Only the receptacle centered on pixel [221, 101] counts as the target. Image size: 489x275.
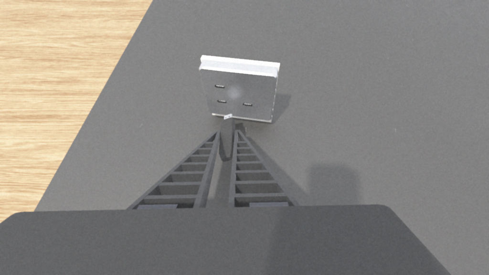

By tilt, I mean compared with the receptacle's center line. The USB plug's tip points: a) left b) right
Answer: a
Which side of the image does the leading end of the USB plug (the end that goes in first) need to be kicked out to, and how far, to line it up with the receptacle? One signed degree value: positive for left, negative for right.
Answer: -9°
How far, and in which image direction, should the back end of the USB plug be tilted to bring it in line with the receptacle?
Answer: 9° to the left
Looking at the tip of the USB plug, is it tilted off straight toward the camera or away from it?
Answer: Away
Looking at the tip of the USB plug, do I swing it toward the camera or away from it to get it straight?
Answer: Toward
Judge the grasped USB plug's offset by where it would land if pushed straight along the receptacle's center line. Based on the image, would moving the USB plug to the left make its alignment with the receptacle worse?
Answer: No
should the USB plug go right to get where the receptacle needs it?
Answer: no
